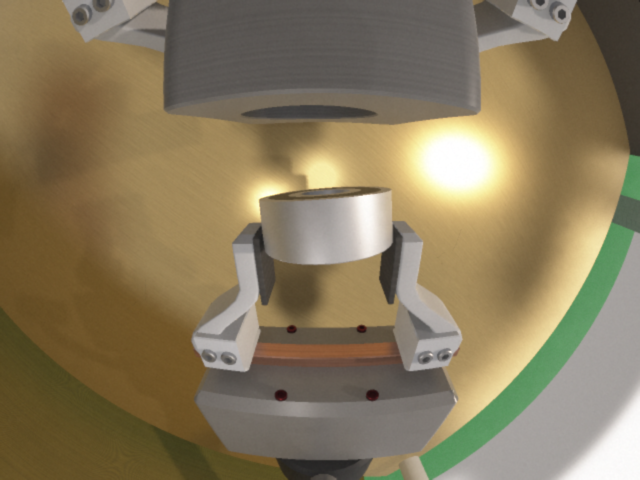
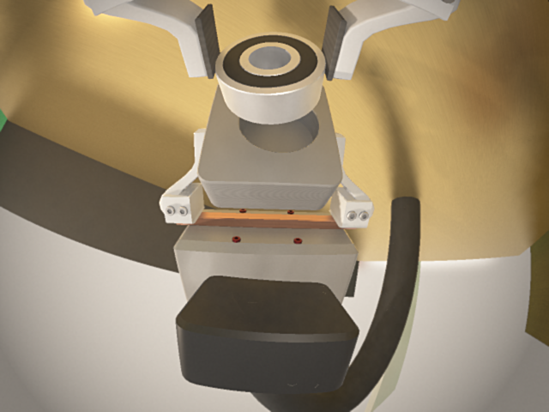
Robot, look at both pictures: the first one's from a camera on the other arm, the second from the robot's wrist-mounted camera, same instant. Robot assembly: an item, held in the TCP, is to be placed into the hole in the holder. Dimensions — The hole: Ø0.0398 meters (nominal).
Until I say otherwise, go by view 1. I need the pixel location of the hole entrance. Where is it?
[308, 113]
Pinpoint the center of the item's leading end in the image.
[324, 192]
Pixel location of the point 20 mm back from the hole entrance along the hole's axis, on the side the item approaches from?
[309, 178]
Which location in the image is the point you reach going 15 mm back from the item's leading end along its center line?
[328, 240]
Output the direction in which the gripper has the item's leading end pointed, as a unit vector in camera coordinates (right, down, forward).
[-0.09, -0.96, -0.27]
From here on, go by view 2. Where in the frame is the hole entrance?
[279, 119]
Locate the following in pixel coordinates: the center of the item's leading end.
[271, 86]
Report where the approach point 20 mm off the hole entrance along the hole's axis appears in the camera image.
[282, 88]
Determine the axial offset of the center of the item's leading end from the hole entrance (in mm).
23 mm
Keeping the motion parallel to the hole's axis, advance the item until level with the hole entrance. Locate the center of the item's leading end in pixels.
[269, 125]
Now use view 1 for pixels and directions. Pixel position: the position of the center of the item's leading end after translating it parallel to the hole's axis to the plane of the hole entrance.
[324, 112]
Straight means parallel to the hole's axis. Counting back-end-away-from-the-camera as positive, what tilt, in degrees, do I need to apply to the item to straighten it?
7.3 degrees
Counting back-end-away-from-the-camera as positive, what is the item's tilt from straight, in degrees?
-7.3 degrees
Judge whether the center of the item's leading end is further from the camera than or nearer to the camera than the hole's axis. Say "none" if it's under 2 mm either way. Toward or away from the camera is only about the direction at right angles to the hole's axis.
Nearer
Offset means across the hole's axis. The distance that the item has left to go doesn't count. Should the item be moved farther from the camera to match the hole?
Yes
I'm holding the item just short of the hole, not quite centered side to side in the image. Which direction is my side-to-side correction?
Leftward.
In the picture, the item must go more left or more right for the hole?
More left
